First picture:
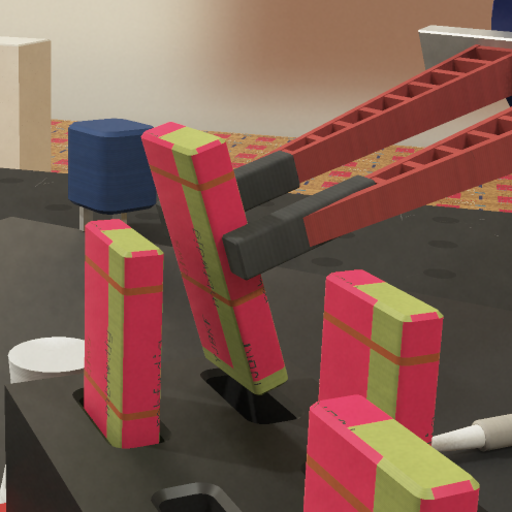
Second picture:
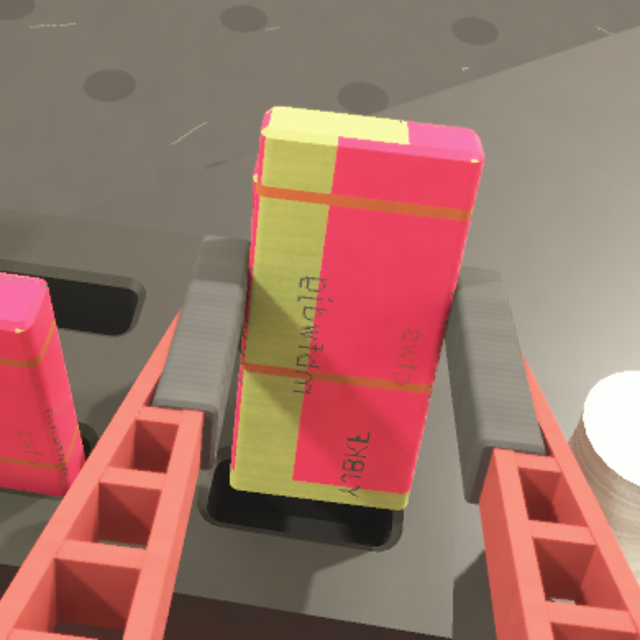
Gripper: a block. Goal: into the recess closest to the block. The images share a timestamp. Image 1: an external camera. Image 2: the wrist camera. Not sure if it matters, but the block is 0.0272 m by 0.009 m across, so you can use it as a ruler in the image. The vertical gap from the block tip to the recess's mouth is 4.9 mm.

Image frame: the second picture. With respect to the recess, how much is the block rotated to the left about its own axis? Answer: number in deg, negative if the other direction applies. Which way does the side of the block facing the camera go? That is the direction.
-2.7
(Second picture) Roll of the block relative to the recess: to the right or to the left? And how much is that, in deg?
Right, 2.7°
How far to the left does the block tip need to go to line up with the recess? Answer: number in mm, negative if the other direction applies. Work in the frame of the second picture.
2.3
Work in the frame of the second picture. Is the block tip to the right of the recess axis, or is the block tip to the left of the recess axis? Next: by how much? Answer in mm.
Right, 2.3 mm
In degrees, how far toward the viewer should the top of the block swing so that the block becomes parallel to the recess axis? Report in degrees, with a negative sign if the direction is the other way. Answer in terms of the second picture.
17.7
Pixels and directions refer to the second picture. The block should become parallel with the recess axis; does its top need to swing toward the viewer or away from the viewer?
Toward
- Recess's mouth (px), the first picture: (250, 393)
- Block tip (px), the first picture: (246, 370)
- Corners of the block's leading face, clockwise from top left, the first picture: (208, 358), (233, 346), (286, 382), (259, 396)
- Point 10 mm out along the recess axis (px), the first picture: (251, 353)
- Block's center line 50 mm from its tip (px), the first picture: (191, 175)
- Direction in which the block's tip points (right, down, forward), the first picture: [0.25, 0.91, 0.34]
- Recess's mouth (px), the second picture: (301, 496)
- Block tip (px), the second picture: (318, 483)
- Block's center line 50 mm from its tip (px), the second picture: (362, 197)
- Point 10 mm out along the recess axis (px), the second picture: (305, 465)
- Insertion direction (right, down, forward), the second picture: [-0.04, 0.67, 0.74]
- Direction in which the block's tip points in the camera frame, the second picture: [-0.09, 0.86, 0.50]
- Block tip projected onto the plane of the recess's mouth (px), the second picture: (315, 497)
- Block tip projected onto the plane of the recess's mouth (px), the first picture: (245, 389)
